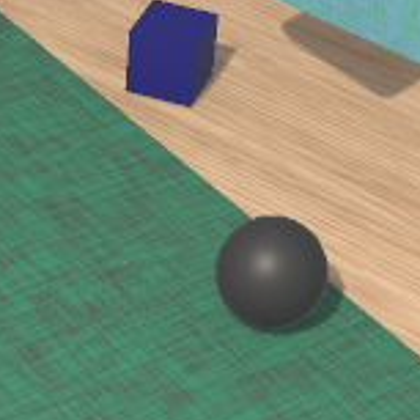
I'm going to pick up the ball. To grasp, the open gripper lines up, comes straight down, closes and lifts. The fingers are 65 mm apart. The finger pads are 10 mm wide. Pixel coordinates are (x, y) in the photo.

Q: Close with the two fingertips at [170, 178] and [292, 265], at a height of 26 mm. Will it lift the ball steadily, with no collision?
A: No.
